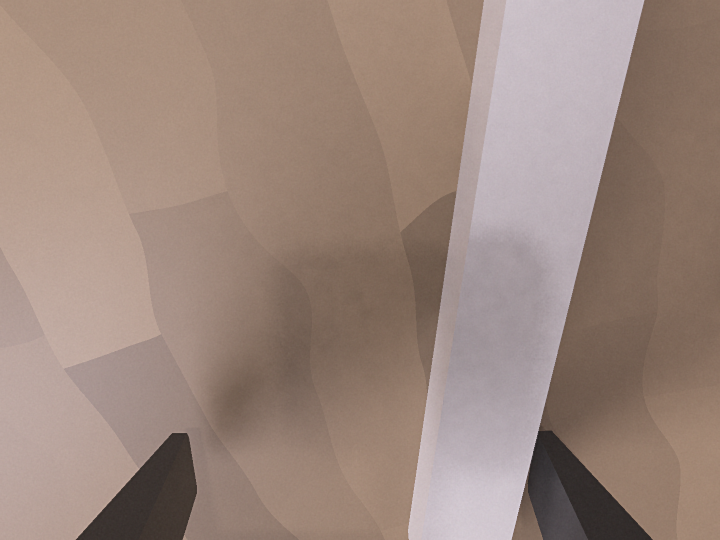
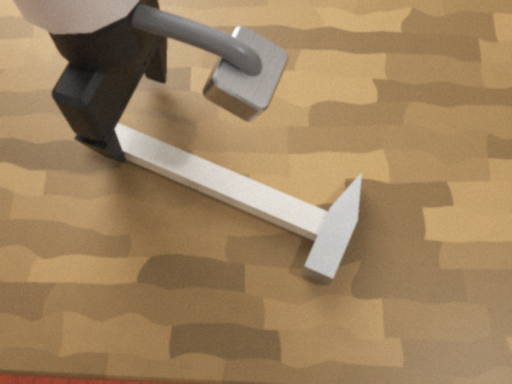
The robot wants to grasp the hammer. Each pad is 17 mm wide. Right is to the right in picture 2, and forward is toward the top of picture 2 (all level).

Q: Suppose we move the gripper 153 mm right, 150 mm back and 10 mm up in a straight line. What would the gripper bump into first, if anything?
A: The hammer
